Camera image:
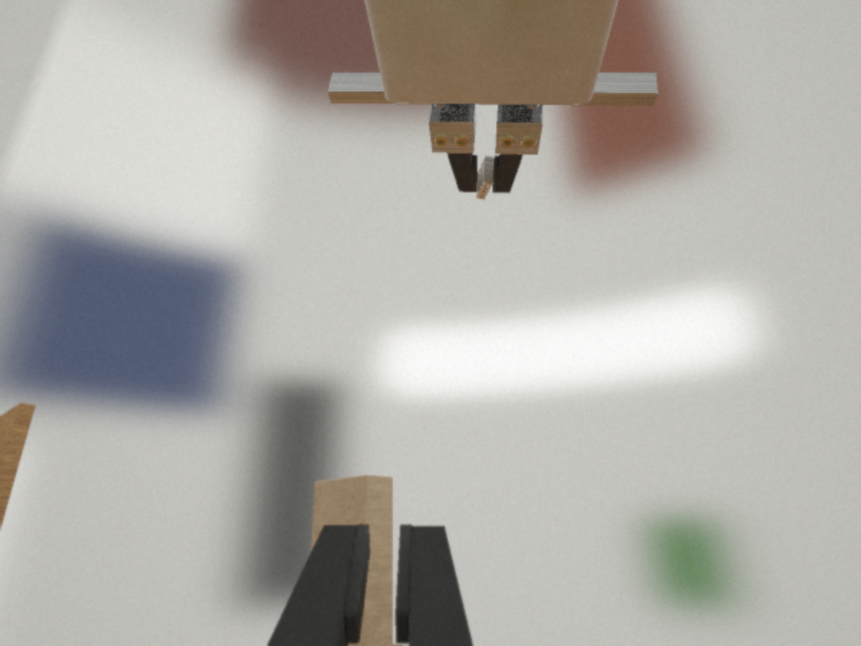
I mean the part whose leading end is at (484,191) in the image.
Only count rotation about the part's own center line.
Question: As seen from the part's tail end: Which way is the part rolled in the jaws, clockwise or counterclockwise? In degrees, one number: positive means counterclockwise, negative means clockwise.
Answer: +16

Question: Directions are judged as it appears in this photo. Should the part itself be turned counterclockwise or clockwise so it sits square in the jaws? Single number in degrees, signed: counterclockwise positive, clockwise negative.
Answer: +16
